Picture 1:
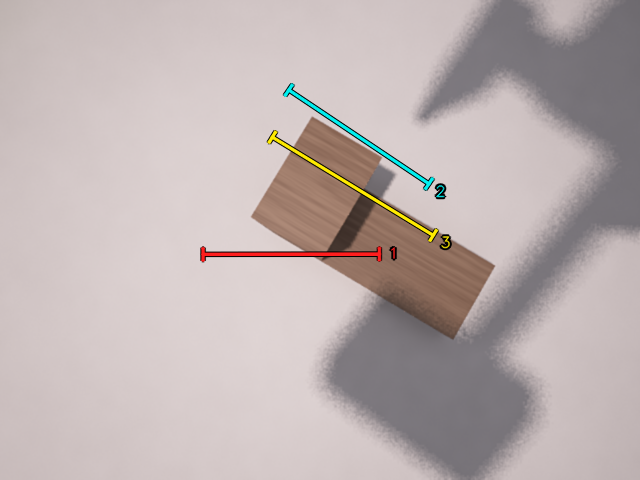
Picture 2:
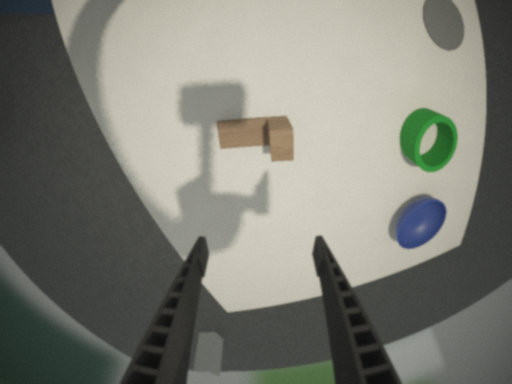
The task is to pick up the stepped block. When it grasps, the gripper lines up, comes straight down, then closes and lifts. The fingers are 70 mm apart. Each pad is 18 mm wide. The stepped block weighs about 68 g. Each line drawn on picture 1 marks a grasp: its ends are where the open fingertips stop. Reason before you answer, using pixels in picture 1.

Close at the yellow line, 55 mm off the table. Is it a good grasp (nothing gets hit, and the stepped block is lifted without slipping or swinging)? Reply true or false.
Open fingertips: [272, 137] and [433, 235]
Way in: clear.
The fingers overlap it by 14 mm from their tips.
Width at the pads: 27 mm
Once gripped, the pads press on it head-on.
Weight: about 68 g
Center of mass: [348, 223], 18 mm horizontally from the middle of where it's gripped
The pads can hold that.
Answer: true
